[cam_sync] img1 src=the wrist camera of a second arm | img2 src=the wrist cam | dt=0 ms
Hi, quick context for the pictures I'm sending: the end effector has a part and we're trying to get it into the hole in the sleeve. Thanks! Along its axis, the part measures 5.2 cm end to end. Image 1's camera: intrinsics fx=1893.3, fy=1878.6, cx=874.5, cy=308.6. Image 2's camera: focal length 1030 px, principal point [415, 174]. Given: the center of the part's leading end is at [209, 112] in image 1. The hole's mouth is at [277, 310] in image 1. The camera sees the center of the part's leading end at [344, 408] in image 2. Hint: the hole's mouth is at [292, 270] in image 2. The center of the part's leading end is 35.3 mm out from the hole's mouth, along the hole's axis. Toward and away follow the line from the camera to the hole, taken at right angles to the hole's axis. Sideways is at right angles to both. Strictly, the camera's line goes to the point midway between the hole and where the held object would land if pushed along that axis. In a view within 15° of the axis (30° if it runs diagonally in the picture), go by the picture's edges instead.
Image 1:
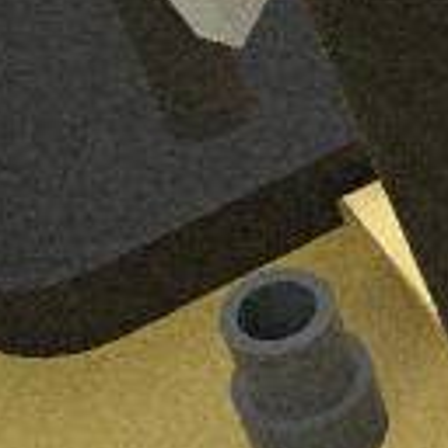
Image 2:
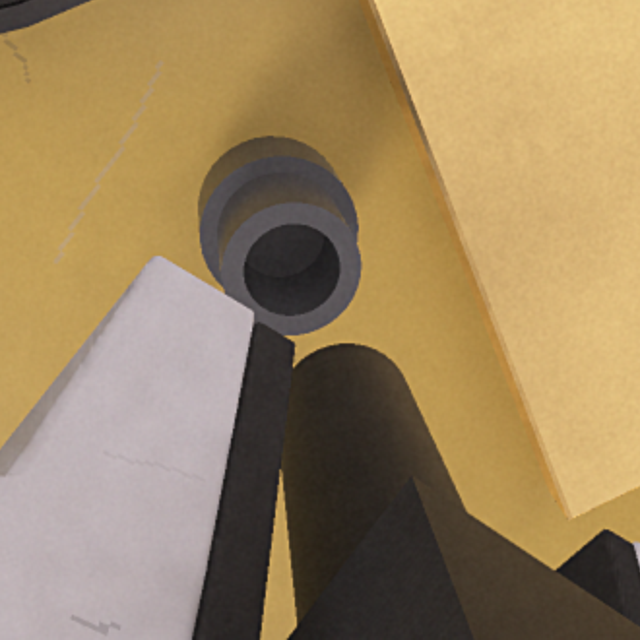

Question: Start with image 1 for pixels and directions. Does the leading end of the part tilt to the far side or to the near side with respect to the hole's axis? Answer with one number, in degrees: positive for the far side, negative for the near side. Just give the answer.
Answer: -5
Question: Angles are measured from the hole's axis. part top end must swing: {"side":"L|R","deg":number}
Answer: {"side":"R","deg":2}
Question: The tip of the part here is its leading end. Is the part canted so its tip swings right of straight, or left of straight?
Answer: Right
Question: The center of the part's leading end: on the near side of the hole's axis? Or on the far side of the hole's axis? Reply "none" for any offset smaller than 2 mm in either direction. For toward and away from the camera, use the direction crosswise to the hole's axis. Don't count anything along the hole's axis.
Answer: none
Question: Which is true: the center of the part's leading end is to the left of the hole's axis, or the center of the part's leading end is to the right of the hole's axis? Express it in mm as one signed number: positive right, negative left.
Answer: 0.4
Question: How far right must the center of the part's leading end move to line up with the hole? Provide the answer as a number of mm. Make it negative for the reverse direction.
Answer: -0.4
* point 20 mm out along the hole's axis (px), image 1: [239, 206]
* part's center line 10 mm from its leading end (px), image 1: [181, 45]
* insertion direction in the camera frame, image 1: [-0.01, 0.65, 0.76]
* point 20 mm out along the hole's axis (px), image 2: [315, 341]
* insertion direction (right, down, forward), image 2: [-0.22, -0.23, 0.95]
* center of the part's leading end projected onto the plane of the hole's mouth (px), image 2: [294, 263]
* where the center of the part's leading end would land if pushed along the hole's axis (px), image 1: [278, 305]
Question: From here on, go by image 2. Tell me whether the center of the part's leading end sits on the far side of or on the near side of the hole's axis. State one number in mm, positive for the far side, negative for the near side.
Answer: -0.7
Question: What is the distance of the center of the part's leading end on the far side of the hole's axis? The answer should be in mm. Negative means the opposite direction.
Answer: -0.7
